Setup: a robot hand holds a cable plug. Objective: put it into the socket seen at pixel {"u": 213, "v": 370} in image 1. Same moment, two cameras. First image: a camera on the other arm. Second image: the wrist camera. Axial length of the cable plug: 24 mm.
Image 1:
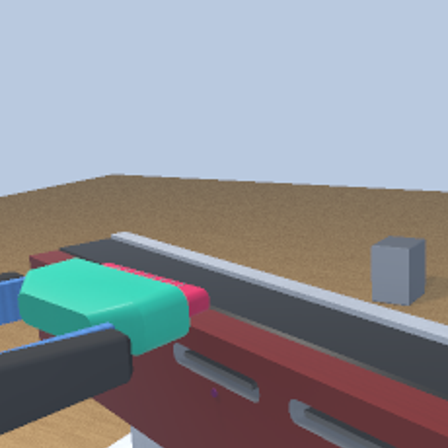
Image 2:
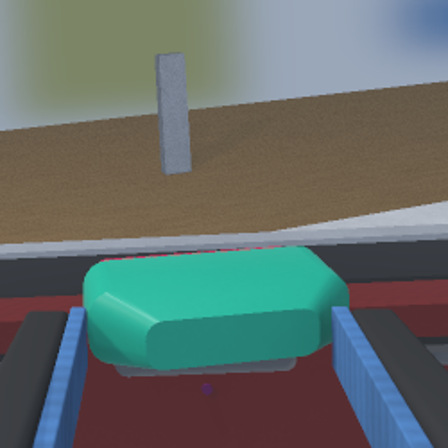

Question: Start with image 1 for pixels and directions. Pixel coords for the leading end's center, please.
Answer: (154, 285)
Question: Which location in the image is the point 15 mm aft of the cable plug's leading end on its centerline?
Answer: (95, 305)
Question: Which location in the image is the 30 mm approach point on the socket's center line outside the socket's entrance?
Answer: (91, 414)
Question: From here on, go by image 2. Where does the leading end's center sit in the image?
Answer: (193, 265)
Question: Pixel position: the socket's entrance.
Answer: (205, 359)
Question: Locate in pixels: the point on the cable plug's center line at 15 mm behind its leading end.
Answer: (216, 306)
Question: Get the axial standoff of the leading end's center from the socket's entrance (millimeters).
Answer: 12
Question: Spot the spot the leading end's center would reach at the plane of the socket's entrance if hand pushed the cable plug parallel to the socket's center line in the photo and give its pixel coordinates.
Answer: (189, 239)
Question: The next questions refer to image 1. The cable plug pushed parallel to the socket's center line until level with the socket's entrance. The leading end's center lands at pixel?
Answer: (202, 273)
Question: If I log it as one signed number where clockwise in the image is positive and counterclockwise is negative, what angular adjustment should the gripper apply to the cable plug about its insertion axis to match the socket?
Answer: -2°
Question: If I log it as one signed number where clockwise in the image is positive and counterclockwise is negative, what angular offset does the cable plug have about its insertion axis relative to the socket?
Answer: 2°
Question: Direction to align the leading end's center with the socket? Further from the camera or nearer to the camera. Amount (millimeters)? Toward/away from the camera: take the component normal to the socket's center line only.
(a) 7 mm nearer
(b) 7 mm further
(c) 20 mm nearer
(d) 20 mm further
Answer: b
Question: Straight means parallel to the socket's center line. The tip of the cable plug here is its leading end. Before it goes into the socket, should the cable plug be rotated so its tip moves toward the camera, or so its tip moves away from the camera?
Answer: It should be rotated so its tip moves toward the camera.
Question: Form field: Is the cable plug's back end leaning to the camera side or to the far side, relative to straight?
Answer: The back end leans 9° to the camera side.
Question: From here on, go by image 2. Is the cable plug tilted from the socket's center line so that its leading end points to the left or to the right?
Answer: left
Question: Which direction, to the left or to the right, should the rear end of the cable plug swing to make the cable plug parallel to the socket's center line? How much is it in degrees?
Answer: 10° left
